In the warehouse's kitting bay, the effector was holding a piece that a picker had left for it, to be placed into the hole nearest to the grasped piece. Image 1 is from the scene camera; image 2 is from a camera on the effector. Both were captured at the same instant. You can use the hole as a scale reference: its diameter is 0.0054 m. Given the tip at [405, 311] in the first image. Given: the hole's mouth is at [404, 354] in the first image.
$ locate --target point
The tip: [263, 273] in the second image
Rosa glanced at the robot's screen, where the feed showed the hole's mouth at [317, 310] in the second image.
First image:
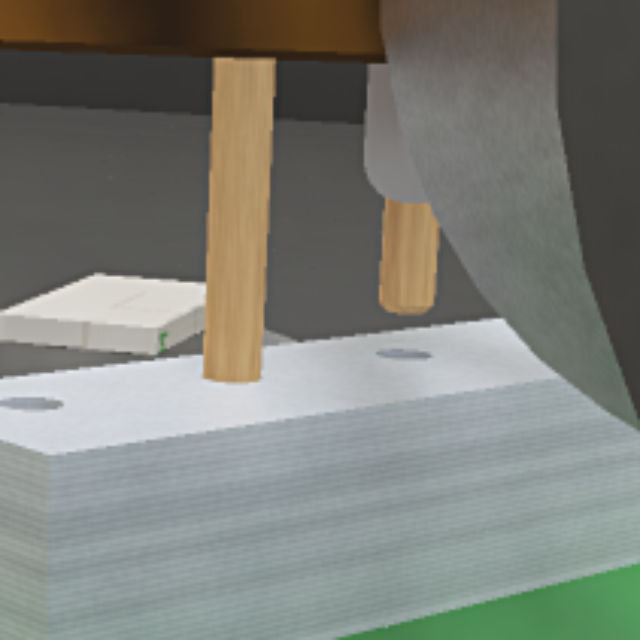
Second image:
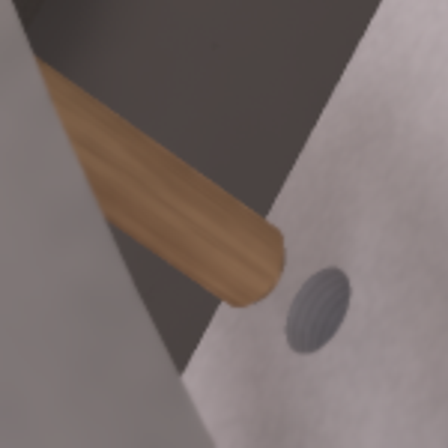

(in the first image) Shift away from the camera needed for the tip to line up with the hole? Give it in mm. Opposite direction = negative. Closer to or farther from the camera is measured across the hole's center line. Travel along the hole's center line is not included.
0.0
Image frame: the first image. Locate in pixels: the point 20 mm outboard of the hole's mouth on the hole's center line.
[417, 140]
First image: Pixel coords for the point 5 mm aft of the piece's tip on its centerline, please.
[409, 257]
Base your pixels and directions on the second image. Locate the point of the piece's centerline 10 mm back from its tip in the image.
[132, 181]
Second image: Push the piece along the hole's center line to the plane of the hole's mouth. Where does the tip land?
[316, 310]
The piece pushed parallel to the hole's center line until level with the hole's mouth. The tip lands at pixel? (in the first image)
[403, 354]
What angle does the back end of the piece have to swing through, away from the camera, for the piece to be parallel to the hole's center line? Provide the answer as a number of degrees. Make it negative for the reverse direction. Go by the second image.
0
